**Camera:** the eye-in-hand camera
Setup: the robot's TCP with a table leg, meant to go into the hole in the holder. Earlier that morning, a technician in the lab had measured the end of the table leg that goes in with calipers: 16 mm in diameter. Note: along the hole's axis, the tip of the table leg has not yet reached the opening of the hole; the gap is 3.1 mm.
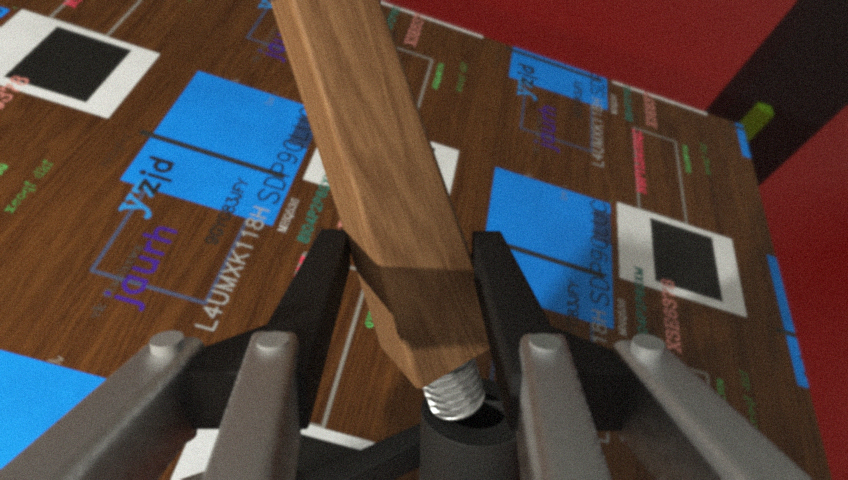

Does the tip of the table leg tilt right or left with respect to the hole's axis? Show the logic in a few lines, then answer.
Tip at [457, 399]
50 mm back along its center line: [405, 245]
If it were straight, that would be at [465, 227]
The difference has a component of 57.6 px left
At about 4.19 px/mm, that's 57.6 / 4.19 = 13.7 mm
Its back end leans asin(13.7 / 50) = 16° that way, so its tip points right
Answer: right
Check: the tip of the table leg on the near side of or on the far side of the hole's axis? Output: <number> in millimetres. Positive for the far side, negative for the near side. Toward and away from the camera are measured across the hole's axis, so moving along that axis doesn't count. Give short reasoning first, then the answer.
Tip at [457, 399], hole at [476, 408]
Gap along the axis ≈ 3.1 mm
Pushed straight in, it lands at [457, 409]
Its miss has a component of 1.8 px to the near side
Scale that way ≈ 2.28 px/mm
Offset = 1.8 / 2.28 = 0.8 mm
Answer: -0.8
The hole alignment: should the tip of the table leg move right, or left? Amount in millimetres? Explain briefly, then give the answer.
Tip at [457, 399], hole at [476, 408]
Gap along the axis ≈ 3.1 mm
Pushed straight in, it lands at [457, 409]
Its miss has a component of 18.7 px left
Scale that way ≈ 3.65 px/mm
Offset = 18.7 / 3.65 = 5.1 mm
Answer: right, 5.1 mm
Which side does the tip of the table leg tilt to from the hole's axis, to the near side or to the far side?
far side
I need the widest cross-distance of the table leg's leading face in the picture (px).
53 px
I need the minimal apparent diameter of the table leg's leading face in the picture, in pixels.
37 px
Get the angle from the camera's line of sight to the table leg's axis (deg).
47 degrees
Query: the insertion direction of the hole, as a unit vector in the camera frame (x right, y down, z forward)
[-0.02, 0.93, 0.36]
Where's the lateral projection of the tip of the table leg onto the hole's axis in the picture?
[476, 399]
